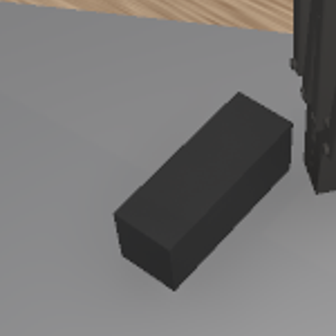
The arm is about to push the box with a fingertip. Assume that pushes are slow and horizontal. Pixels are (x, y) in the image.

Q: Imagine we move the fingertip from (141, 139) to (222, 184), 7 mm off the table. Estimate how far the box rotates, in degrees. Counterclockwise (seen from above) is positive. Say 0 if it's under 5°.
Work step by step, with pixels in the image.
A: In the image, it goes mostly right.
The center of mass is at (207, 189). Projected to the push's height, it's at (207, 201).
The push's line passes above the center of mass.
Pushing right, above the center of mass, turns it clockwise.
Answer: -34
